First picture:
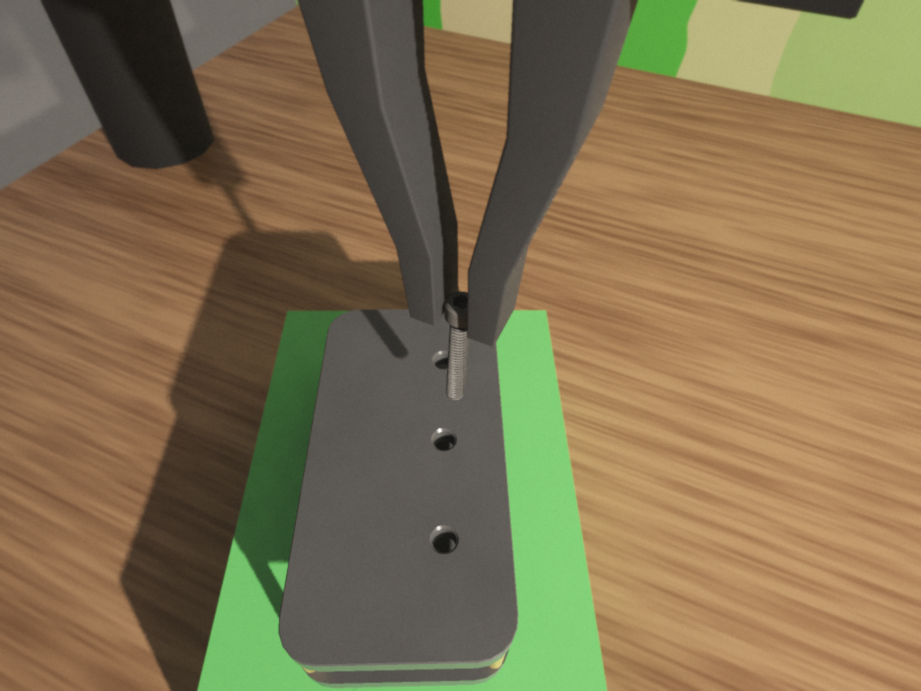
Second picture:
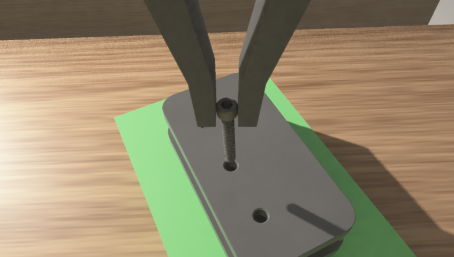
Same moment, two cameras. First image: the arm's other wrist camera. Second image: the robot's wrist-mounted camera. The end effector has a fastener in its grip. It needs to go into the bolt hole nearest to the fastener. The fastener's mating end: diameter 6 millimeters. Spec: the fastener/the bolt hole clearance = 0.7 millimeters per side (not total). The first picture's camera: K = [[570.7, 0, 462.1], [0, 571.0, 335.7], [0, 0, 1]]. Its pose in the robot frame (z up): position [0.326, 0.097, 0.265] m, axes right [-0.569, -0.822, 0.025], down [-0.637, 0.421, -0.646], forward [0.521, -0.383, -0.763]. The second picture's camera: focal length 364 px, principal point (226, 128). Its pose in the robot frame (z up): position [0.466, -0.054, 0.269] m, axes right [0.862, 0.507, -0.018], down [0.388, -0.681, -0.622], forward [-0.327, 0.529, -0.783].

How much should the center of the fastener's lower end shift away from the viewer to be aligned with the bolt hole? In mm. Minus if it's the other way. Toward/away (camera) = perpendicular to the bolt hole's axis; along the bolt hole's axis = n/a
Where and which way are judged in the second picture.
7.4

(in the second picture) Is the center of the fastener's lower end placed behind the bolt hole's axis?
No

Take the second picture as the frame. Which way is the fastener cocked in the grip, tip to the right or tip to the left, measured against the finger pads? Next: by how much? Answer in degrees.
Right, 2.4 deg
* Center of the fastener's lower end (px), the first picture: (454, 393)
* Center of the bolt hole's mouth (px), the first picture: (443, 439)
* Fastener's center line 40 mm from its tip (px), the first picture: (461, 307)
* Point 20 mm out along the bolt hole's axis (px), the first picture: (443, 407)
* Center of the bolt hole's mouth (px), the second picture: (230, 165)
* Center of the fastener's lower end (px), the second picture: (230, 157)
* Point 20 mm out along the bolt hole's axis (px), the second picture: (230, 144)
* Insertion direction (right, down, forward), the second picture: [0.02, 0.62, 0.78]
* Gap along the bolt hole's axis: 18.4 mm
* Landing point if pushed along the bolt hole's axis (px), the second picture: (230, 176)
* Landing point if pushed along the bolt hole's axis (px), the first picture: (454, 423)

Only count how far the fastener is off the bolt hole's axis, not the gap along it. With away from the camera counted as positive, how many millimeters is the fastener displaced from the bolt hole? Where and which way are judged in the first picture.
6.6 mm

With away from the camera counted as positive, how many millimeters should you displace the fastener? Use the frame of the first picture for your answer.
-6.6 mm

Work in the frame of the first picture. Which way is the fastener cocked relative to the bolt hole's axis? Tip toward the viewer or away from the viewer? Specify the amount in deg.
Toward, 0.8 deg
